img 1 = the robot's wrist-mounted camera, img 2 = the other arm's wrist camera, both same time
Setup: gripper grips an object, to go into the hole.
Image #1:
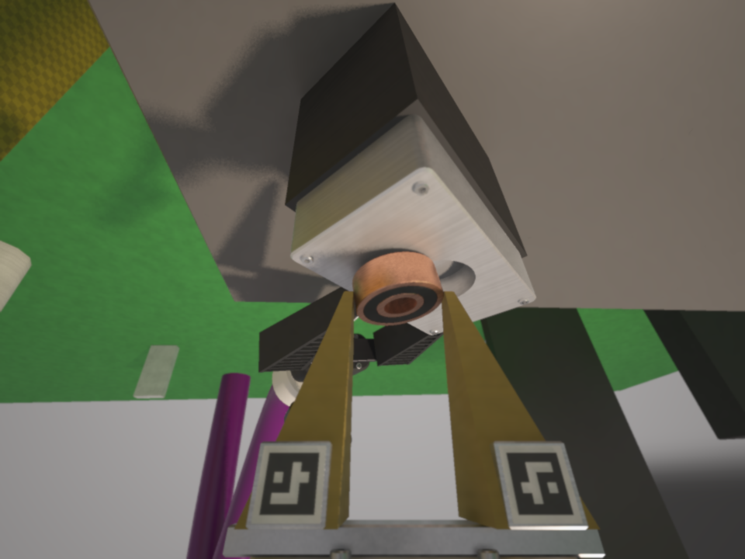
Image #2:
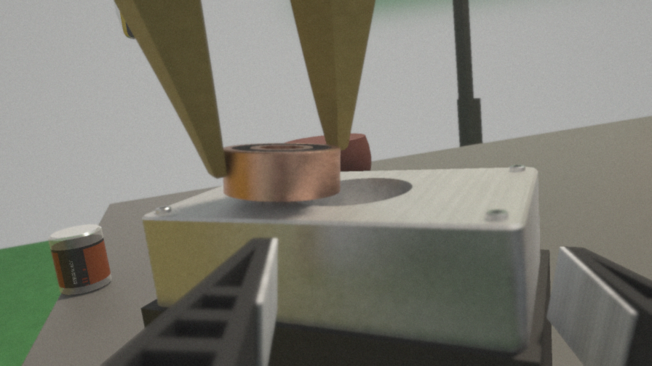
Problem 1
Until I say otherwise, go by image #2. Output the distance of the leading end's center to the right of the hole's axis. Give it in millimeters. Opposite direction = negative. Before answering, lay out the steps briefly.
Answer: Leading end at [282, 190], hole at [352, 190]
Gap along the axis ≈ 2.1 mm
Pushed straight in, it lands at [283, 197]
Its miss has a component of 69.2 px left
Scale that way ≈ 3.41 px/mm
Offset = 69.2 / 3.41 = 20.3 mm
=> -20.3

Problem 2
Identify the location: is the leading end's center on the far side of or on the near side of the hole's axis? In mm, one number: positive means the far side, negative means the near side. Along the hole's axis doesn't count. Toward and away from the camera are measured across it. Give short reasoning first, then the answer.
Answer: Image #2: leading end at [282, 190], hole at [352, 190]
Image #1: leading end at [393, 278], hole at [434, 284]
Let g be the gap along the axis, d the offset away from image #2's camera, and s the offset to the right in image #2
s ≈ -20.3 mm
In image #2 it looks 2.1 mm out along the axis: 0.98 g + 0.21 d + 0.02 s = 2.1
In image #1 it looks -15.3 mm across the axis (right is positive): 0.6 d + 0.8 s = -15.3
Solving: g = 2.2 mm, d = 1.6 mm
=> 1.6

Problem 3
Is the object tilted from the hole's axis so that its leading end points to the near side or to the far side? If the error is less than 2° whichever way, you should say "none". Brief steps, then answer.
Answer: If it were straight, the object would be seen about 79° from end-on
It's seen about 80° from end-on
Its tail end leans 80 - 79 = 1° to the far side, so its leading end points to the near side
=> none

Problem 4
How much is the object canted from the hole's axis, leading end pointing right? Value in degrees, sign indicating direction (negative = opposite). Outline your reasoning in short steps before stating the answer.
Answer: Leading end at [282, 190]
10 mm back along its center line: [282, 156]
If it were straight, that would be at [278, 157]
The difference has a component of 3.8 px right
At about 3.45 px/mm, that's 3.8 / 3.45 = 1.1 mm
Its tail end leans asin(1.1 / 10) = 6° that way, so its leading end points left
=> -6
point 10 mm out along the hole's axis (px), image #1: [438, 304]
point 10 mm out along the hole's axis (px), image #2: [348, 157]
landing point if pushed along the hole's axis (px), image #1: [393, 274]

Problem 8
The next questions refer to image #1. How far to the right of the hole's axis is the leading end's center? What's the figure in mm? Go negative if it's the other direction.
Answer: -16.2

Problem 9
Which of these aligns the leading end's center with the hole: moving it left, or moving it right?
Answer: right

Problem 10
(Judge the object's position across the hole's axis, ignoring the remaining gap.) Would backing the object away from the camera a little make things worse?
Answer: No

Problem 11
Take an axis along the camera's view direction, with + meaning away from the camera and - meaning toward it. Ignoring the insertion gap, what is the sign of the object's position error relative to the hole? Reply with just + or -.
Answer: -
